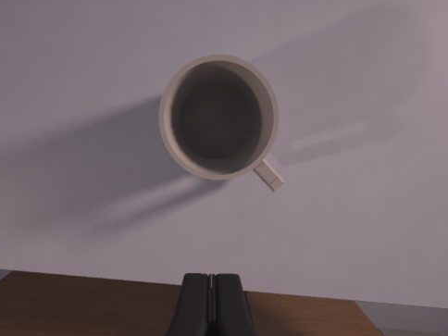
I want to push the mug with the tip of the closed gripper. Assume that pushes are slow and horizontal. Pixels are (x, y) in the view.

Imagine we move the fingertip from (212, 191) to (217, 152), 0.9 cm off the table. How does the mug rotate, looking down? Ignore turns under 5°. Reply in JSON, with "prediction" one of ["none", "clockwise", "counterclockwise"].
{"prediction": "none"}
